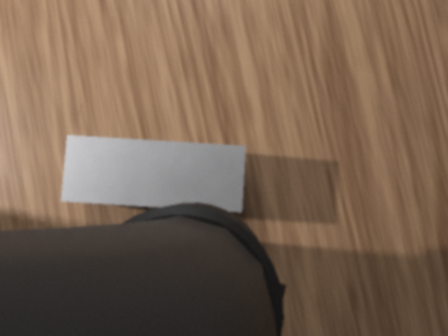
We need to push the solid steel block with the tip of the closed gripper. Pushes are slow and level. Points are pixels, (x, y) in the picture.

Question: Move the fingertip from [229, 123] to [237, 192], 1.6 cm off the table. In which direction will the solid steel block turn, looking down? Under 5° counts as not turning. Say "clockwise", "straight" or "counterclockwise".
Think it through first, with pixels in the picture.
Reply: In the picture, it goes mostly down.
The center of mass is at [160, 175].
The push's line passes right of the center of mass.
Pushing down, right of the center of mass, turns it clockwise.
Answer: clockwise
